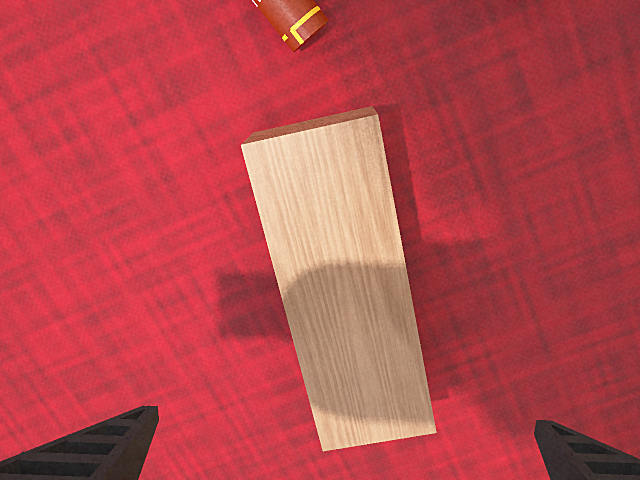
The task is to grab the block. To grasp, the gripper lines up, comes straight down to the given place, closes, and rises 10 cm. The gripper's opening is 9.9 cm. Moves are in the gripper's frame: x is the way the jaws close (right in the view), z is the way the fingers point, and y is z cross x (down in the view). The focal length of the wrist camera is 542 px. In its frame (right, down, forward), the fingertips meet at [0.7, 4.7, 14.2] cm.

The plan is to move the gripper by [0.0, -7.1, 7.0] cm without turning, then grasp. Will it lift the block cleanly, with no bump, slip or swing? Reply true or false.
false

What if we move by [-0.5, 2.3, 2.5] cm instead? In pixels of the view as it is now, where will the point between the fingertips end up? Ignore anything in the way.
[326, 431]

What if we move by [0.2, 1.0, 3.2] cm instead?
[349, 383]
